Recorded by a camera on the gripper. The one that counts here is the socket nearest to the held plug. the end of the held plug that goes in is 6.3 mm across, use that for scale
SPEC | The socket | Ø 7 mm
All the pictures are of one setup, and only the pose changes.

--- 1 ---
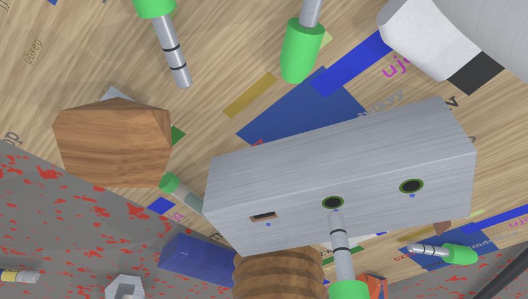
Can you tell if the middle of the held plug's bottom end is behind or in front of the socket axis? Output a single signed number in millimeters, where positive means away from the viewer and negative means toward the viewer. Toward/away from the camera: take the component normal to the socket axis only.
0
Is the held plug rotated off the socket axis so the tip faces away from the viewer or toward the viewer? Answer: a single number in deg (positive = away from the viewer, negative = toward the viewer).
0
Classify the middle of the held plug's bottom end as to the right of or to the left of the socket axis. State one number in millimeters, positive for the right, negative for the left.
0
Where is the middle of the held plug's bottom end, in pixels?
[334, 213]
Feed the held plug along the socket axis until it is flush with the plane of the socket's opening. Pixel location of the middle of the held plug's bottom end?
[332, 202]

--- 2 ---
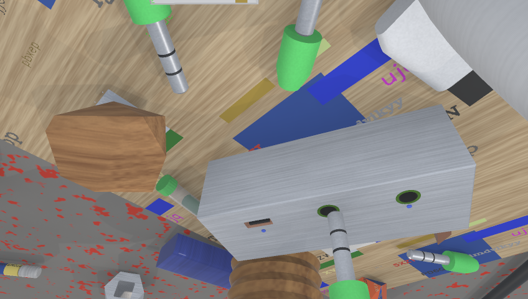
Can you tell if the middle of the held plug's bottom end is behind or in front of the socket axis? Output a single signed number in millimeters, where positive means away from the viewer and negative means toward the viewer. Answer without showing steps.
-1
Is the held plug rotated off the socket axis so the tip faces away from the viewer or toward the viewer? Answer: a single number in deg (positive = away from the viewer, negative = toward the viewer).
0
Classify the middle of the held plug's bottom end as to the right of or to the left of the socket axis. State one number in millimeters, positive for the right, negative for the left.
2
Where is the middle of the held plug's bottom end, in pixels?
[334, 213]
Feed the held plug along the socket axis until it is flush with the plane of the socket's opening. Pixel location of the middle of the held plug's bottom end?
[334, 209]
